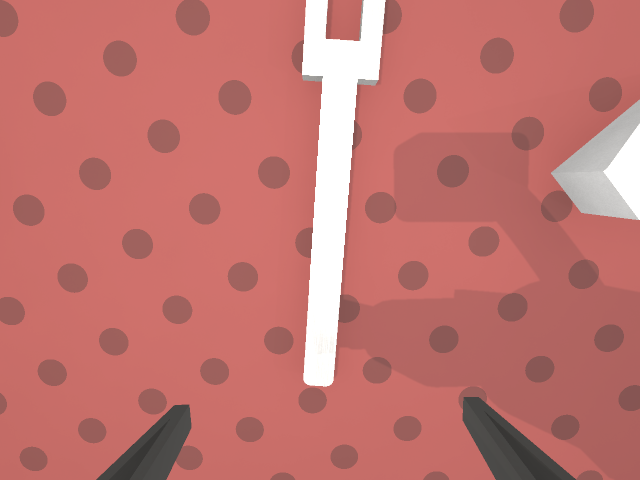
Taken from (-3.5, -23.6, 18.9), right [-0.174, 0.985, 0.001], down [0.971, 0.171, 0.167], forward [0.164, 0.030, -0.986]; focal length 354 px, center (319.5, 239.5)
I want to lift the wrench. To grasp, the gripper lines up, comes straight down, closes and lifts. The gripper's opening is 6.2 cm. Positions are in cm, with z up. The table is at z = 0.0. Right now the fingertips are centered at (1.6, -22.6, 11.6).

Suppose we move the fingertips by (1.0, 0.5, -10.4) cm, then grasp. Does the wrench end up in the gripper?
No.

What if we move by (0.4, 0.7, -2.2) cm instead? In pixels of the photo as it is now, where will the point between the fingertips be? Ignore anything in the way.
(345, 379)

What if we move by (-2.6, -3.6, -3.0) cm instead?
(218, 248)

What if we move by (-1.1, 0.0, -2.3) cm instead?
(331, 325)
